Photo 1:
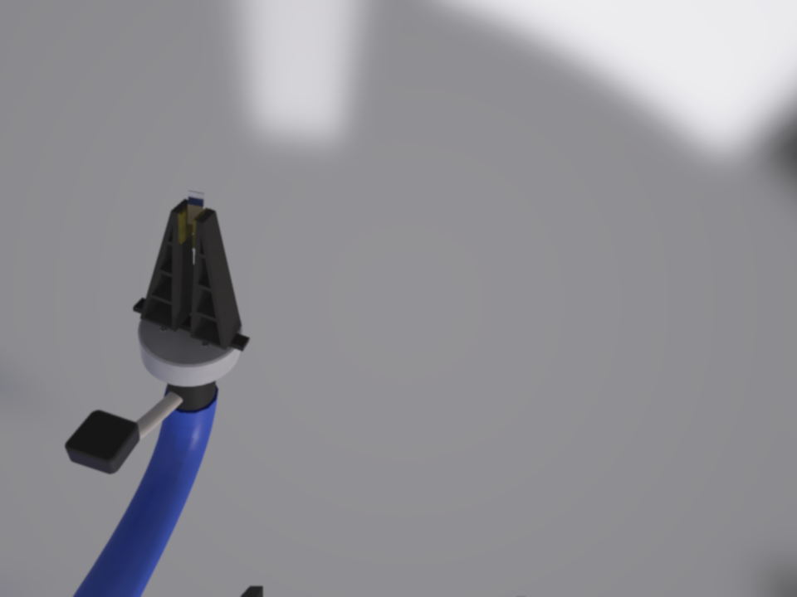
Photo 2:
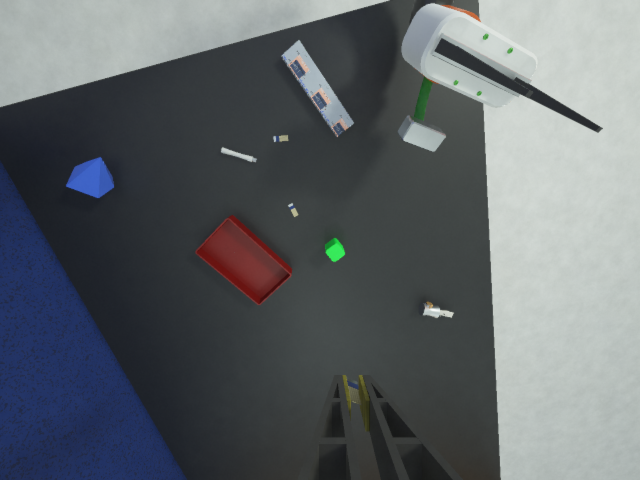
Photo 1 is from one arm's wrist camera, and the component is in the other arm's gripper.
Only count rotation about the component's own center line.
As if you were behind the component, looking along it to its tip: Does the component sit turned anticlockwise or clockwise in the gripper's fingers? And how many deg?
Clockwise, 21 degrees
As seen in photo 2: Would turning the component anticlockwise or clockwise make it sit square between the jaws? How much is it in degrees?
Anticlockwise, 21 degrees
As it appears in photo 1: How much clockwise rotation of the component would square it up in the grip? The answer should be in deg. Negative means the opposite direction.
21
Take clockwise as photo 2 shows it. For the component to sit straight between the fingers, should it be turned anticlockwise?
Yes
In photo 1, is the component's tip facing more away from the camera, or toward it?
Toward
